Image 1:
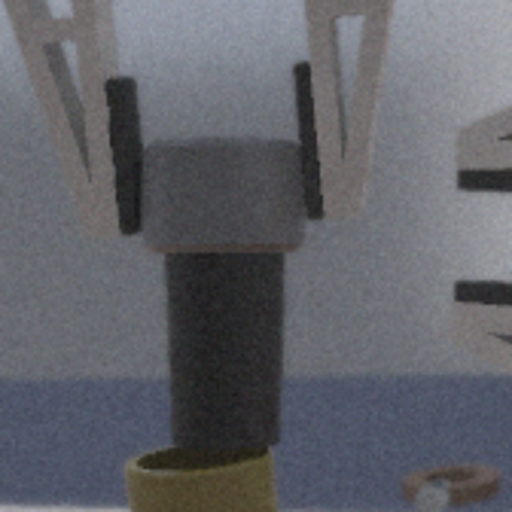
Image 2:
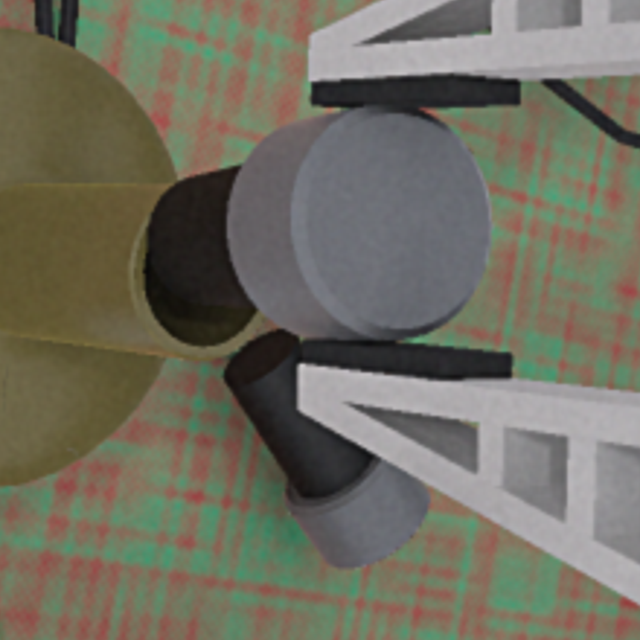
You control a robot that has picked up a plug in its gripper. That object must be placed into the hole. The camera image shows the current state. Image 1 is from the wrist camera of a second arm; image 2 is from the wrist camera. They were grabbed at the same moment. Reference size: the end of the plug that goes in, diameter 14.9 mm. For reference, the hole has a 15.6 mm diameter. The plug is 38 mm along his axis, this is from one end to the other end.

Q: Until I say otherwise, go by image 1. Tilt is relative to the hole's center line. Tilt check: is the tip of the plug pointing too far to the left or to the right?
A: left
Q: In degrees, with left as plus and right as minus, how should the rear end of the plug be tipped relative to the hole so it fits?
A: +5°
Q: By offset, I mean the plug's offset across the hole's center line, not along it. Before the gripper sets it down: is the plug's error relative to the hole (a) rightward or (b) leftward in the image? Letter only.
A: a
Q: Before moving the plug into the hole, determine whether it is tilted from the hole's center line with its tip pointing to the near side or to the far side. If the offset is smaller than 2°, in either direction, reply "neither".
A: near side
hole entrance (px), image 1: (198, 456)
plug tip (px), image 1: (226, 444)
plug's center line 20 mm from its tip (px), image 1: (225, 284)
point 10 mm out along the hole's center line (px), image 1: (191, 377)
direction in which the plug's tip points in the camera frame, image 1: [0.01, 1.00, -0.03]
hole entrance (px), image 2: (206, 272)
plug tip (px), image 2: (206, 239)
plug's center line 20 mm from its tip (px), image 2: (300, 230)
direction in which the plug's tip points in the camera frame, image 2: [-0.47, 0.06, 0.88]
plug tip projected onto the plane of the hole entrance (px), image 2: (200, 239)
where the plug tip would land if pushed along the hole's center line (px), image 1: (227, 452)
